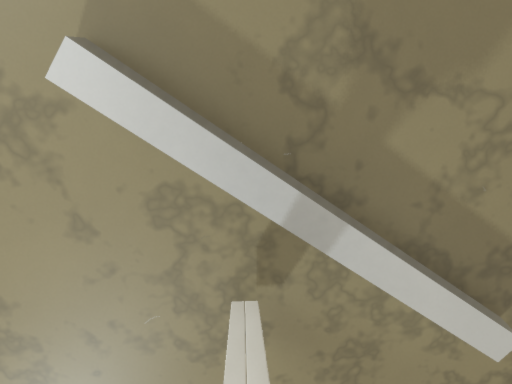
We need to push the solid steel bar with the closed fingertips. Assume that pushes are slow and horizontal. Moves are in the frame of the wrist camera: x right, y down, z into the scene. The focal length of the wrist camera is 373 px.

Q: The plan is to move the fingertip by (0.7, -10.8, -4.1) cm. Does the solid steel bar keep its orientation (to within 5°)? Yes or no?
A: No

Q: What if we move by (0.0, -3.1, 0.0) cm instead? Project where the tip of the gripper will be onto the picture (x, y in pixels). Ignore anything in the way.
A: (245, 256)

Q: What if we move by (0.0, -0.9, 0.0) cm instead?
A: (245, 302)

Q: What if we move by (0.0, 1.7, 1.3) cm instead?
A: (246, 345)
